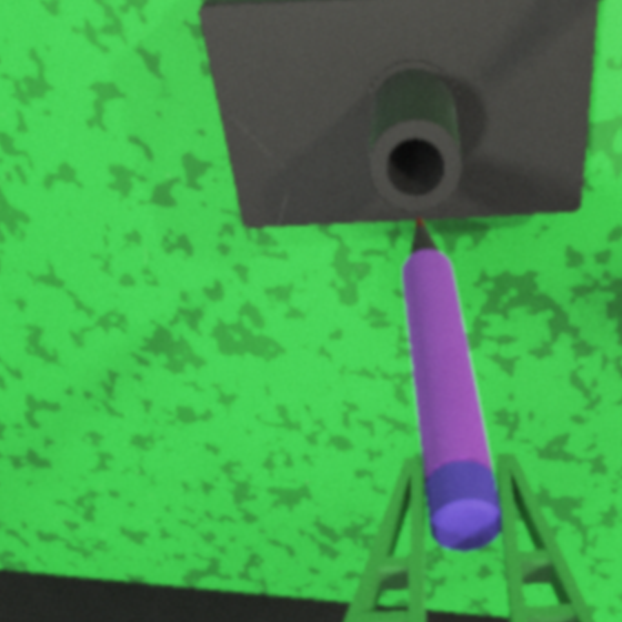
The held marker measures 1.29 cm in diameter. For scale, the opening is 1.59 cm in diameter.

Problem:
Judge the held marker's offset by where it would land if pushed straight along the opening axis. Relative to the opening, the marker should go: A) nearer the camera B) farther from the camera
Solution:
A
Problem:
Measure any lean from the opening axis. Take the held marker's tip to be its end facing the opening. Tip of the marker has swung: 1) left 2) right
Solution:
1
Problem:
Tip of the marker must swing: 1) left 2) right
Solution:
2
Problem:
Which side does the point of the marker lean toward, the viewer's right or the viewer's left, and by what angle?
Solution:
The viewer's left, 3°
